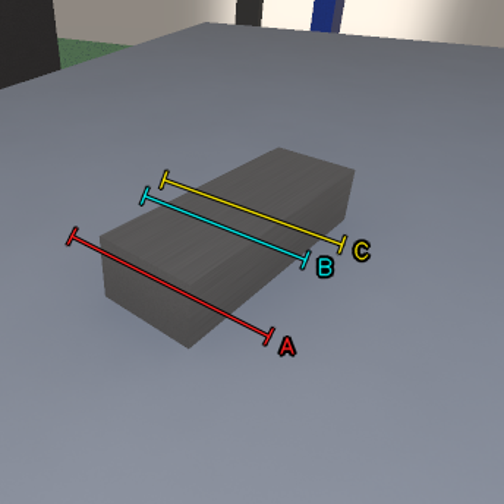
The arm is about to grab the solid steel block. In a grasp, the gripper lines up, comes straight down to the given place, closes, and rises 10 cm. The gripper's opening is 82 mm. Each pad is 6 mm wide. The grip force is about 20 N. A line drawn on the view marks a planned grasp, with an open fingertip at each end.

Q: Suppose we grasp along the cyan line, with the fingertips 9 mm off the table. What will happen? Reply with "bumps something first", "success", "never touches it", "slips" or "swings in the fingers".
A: success
